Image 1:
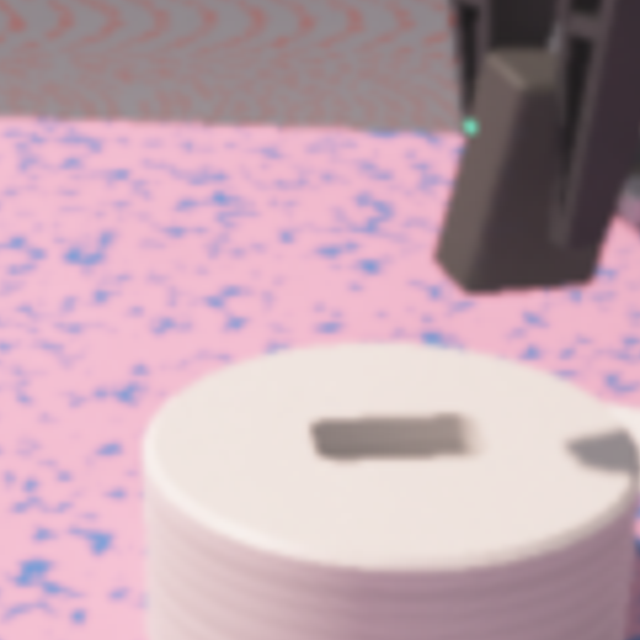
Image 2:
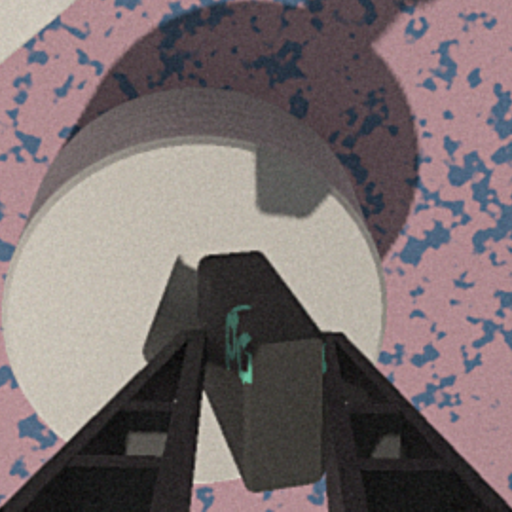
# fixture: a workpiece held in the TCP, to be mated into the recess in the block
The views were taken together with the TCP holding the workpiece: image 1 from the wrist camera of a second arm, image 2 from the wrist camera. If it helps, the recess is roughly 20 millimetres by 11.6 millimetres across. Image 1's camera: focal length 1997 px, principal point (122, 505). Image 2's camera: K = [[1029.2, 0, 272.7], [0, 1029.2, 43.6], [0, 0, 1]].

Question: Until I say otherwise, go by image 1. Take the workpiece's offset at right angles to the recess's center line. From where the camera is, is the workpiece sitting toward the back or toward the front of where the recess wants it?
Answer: back
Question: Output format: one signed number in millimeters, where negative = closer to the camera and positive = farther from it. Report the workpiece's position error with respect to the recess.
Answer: 2.0
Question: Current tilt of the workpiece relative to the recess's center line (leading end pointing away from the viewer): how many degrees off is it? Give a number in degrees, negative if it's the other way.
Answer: 7
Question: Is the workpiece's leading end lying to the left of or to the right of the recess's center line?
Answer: Right
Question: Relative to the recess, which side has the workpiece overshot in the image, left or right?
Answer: Right
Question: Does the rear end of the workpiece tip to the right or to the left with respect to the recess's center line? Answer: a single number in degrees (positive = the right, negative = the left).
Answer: 10
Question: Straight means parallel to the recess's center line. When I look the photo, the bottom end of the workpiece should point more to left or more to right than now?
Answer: right
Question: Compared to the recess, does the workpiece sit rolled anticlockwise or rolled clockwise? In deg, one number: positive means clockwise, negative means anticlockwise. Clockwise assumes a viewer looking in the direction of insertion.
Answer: -19
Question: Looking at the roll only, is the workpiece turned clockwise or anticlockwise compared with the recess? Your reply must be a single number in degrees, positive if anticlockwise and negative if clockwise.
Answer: 19
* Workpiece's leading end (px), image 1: (511, 274)
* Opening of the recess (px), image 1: (398, 437)
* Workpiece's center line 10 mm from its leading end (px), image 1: (535, 194)
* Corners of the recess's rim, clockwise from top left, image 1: (305, 418), (474, 412), (495, 456), (318, 463)
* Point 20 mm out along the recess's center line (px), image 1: (406, 275)
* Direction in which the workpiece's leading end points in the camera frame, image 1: [-0.14, 0.79, 0.59]
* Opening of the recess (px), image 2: (196, 314)
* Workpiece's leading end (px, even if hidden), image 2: (231, 316)
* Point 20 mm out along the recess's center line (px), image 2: (197, 393)
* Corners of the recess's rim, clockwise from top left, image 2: (181, 243), (257, 266), (211, 383), (136, 362)
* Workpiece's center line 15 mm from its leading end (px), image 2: (261, 370)
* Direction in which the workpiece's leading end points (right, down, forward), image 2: [-0.27, -0.15, 0.95]
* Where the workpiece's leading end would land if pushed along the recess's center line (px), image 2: (226, 246)
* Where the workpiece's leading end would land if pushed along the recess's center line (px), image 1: (498, 435)
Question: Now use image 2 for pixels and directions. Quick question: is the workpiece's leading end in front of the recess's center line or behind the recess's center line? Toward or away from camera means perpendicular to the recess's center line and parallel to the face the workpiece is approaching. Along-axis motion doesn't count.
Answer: In front
